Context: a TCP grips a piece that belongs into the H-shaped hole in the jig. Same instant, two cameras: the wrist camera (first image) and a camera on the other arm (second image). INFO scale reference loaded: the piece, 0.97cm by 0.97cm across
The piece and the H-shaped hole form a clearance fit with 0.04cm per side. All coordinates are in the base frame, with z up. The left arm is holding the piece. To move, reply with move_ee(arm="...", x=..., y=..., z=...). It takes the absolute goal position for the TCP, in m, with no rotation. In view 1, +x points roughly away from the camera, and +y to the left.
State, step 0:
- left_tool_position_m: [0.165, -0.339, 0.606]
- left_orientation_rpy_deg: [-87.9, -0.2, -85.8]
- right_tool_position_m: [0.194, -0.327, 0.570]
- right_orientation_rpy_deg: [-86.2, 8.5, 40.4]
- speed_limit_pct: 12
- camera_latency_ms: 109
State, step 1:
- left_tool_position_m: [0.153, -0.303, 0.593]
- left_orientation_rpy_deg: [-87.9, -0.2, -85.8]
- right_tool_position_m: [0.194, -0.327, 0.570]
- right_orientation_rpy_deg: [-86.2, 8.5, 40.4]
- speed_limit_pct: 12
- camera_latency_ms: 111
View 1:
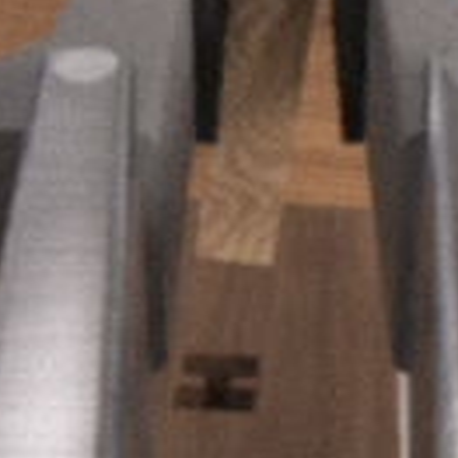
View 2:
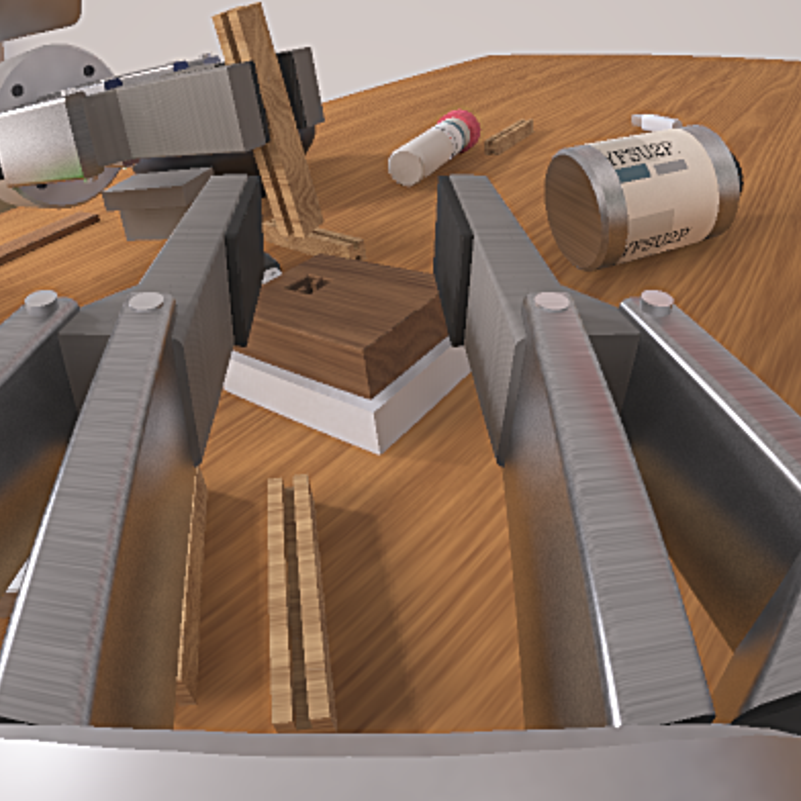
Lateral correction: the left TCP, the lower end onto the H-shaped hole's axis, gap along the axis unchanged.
move_ee(arm="left", x=0.149, y=-0.301, z=0.593)
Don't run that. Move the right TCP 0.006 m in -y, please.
move_ee(arm="right", x=0.194, y=-0.333, z=0.570)
